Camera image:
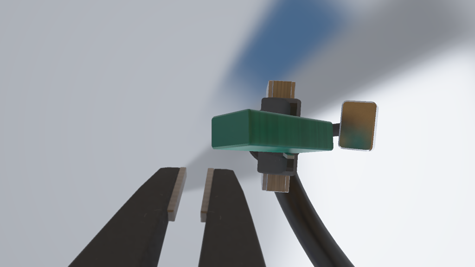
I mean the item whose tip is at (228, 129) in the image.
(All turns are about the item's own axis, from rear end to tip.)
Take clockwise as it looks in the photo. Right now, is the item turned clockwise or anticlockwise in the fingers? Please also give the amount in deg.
anticlockwise, 8°

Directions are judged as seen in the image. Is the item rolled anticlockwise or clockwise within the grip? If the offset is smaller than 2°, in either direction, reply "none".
anticlockwise
